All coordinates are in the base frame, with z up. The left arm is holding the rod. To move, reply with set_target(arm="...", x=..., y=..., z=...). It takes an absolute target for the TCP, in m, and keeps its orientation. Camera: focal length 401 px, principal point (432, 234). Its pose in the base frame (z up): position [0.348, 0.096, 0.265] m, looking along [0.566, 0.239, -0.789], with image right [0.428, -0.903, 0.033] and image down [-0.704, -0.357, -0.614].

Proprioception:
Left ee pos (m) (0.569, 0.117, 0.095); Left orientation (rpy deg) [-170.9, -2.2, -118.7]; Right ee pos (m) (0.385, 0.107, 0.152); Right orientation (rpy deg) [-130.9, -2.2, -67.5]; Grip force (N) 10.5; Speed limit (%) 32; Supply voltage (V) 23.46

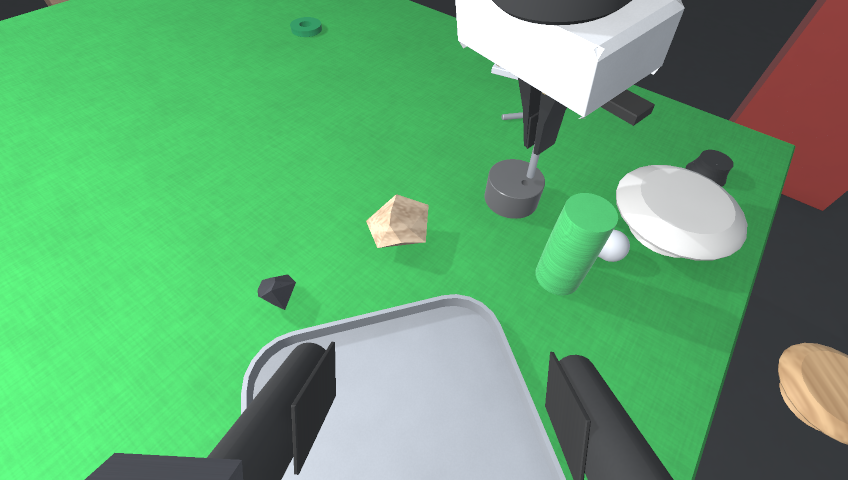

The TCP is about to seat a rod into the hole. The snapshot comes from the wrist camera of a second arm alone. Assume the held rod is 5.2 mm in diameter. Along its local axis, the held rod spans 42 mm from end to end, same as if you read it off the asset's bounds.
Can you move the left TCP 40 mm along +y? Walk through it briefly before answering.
Now at (0.569, 0.117, 0.095)
Move by (0.000, 0.040, 0.000)
x: 0.569 + 0.000 = 0.569
y: 0.117 + 0.040 = 0.157
z: 0.095 + 0.000 = 0.095
Answer: set_target(arm="left", x=0.569, y=0.157, z=0.095)
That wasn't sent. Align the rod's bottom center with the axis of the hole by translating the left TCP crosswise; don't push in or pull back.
set_target(arm="left", x=0.566, y=0.119, z=0.095)
